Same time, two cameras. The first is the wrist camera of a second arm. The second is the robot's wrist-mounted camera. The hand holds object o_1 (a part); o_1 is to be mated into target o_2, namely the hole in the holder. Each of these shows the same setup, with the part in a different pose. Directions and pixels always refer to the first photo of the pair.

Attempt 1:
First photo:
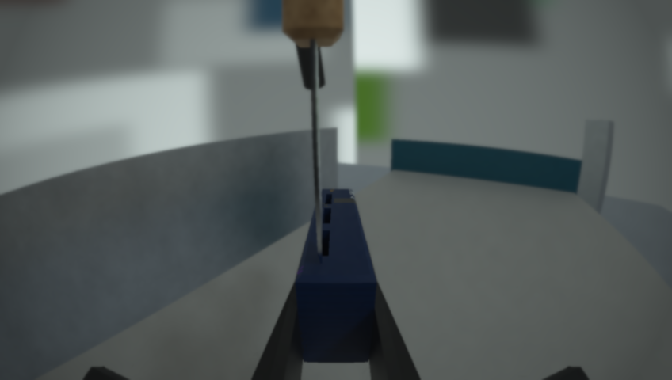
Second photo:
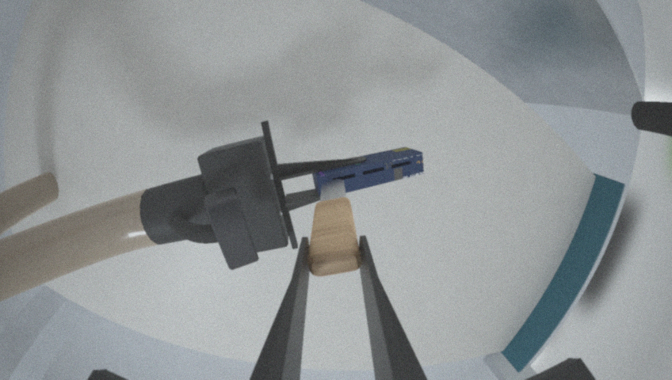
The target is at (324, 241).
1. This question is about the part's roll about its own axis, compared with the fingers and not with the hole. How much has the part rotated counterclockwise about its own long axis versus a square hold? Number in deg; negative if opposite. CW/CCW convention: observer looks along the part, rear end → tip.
11
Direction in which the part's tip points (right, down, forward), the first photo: [0.01, 0.90, 0.45]

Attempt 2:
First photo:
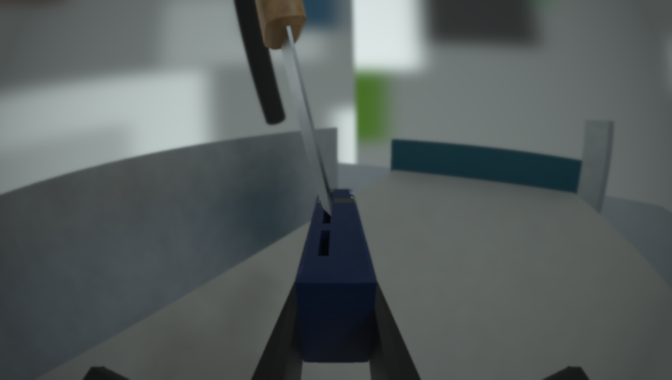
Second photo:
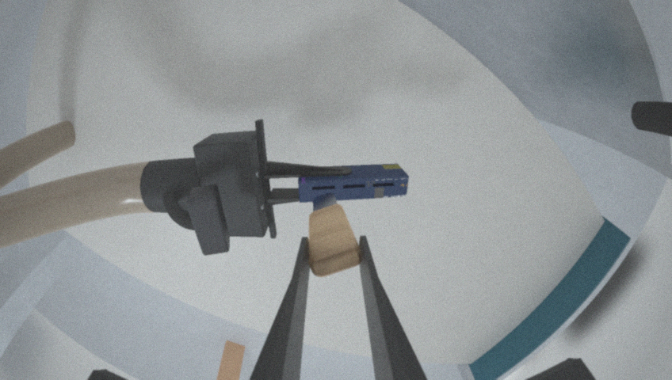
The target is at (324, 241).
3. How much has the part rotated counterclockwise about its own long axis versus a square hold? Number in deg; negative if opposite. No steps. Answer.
17
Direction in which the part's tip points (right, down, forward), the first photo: [0.23, 0.95, 0.23]

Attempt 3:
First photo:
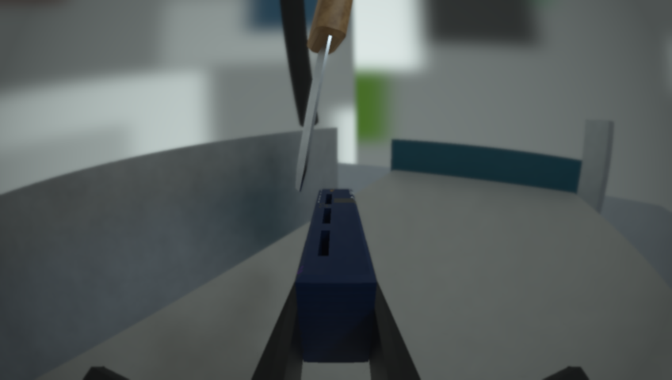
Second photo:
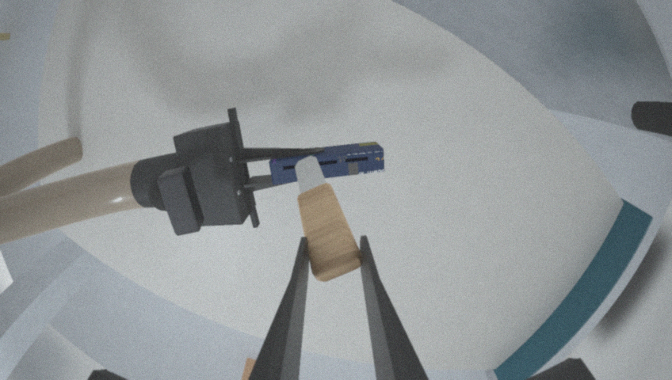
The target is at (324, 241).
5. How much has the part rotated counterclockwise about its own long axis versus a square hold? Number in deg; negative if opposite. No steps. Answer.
20
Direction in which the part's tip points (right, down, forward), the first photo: [-0.17, 0.98, 0.08]

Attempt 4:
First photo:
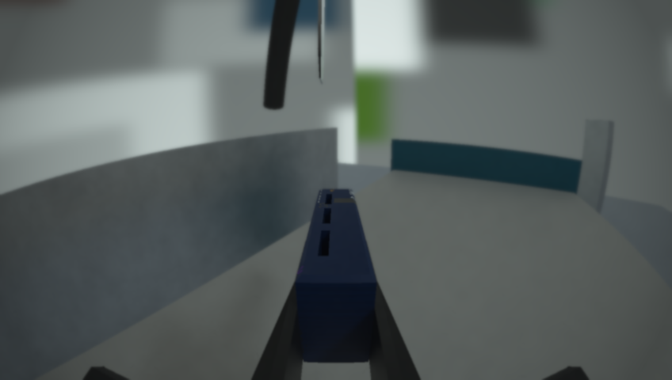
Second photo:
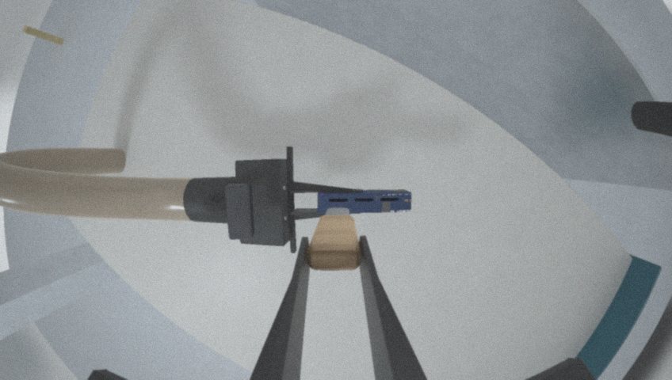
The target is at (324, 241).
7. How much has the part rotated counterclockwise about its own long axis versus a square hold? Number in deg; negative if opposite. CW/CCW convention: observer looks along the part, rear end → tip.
0
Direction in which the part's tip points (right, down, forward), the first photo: [0.00, 0.97, 0.24]

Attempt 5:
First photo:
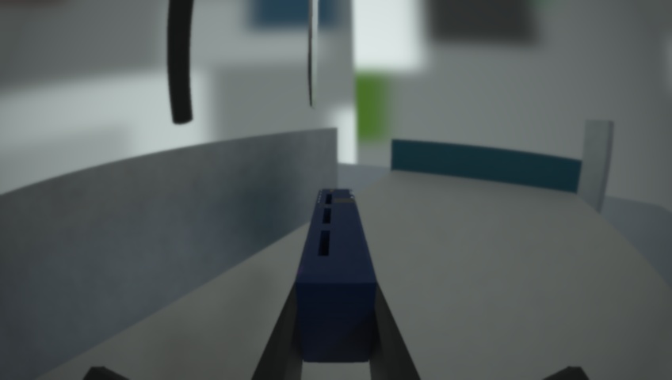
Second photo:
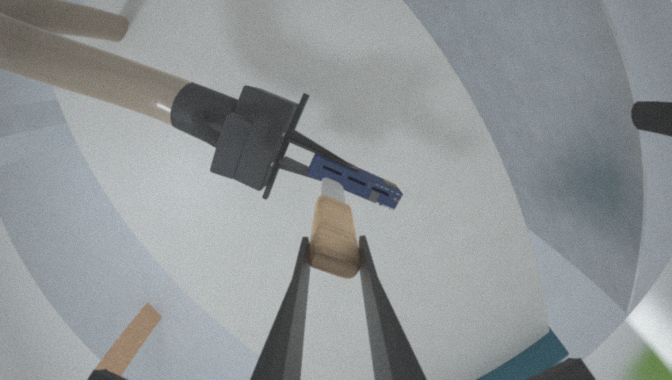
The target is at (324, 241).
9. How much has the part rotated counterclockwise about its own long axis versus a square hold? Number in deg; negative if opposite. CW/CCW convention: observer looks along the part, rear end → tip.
-26
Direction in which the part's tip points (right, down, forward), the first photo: [0.00, 0.97, 0.23]

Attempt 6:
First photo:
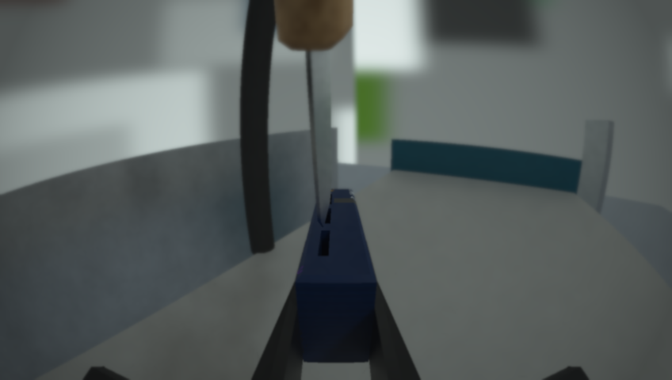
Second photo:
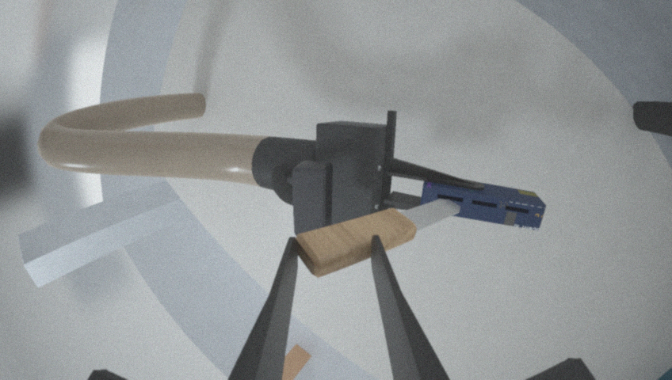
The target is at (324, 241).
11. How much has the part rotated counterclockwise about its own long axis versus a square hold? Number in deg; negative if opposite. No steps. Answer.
-14
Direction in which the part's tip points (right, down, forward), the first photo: [0.00, 0.69, 0.72]
